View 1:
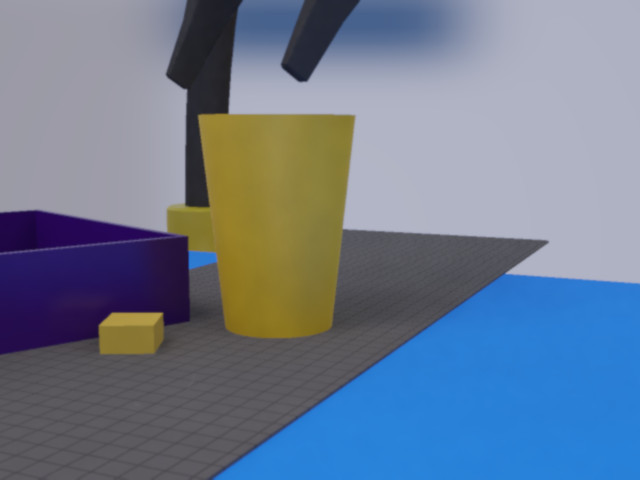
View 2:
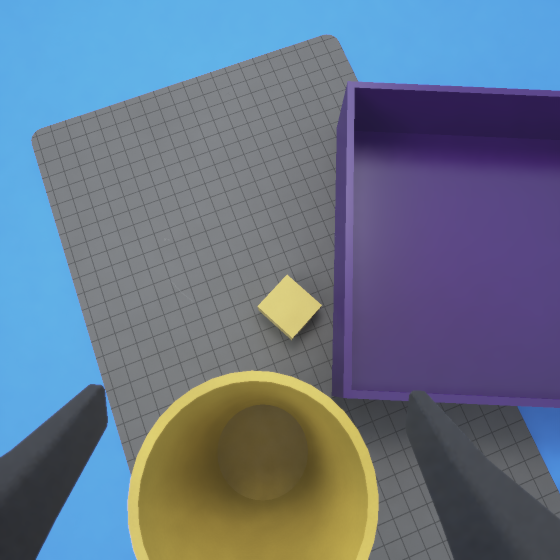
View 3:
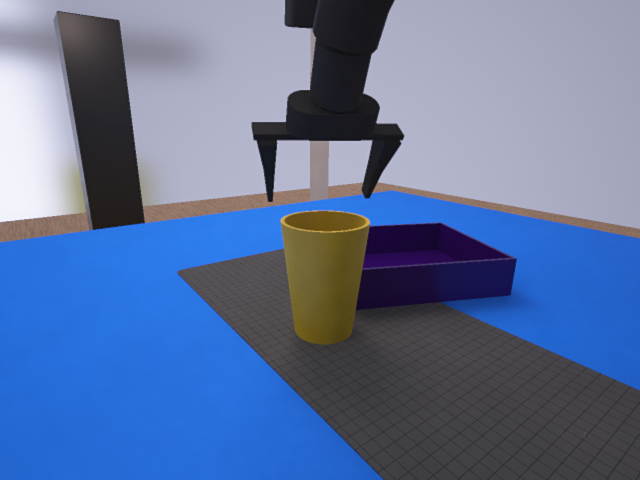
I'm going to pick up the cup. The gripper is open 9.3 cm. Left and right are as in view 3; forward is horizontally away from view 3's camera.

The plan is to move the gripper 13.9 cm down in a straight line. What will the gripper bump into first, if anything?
The cup
